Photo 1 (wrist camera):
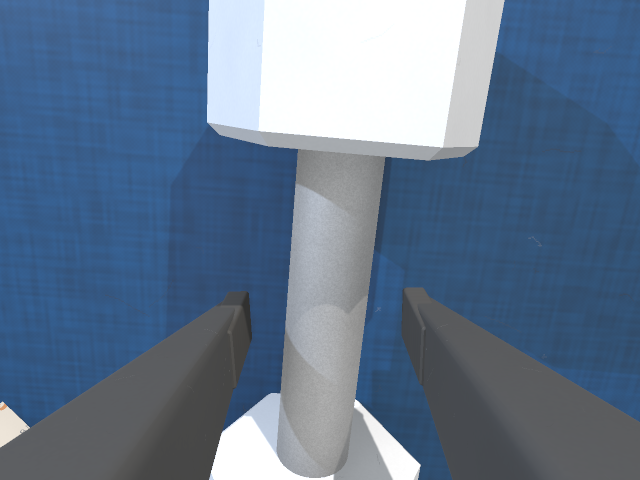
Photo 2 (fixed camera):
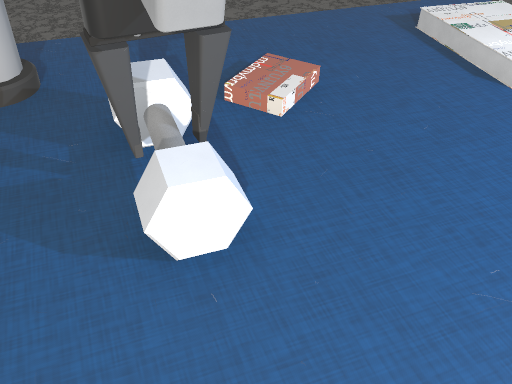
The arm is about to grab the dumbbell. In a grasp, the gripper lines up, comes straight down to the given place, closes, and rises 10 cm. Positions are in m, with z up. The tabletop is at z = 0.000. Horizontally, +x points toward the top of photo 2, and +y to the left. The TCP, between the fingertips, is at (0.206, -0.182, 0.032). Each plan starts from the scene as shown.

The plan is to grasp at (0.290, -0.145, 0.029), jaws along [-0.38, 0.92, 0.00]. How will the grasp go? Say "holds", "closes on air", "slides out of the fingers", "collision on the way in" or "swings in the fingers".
collision on the way in

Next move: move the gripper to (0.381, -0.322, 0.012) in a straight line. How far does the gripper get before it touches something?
About 0.012 m

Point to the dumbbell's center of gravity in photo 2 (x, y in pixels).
(169, 145)
